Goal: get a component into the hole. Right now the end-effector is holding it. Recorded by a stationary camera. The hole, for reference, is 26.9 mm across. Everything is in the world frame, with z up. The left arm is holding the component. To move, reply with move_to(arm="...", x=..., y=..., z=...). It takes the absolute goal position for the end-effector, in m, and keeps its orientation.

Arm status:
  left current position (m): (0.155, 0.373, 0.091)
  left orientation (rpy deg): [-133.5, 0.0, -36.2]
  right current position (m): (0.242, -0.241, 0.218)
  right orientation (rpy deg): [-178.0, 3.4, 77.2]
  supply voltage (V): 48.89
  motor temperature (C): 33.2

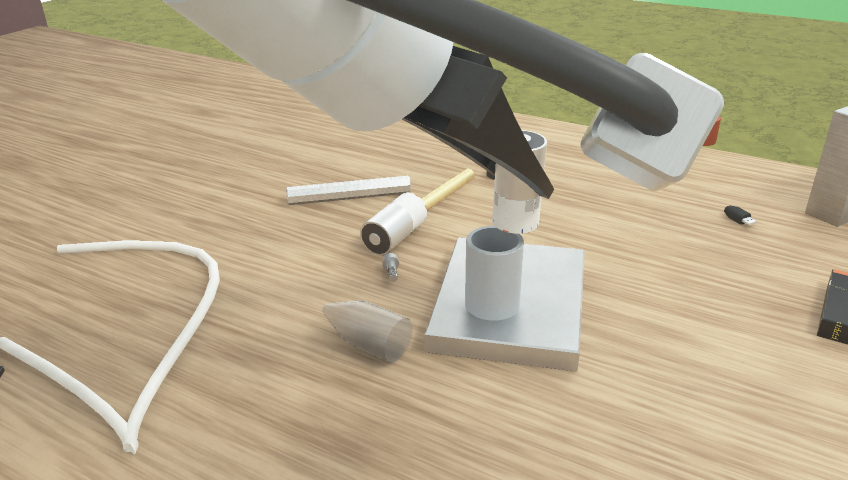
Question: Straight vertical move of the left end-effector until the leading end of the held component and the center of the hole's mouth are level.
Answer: move_to(arm="left", x=0.155, y=0.373, z=0.082)

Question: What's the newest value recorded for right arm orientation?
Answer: [-178.0, 3.4, 77.2]
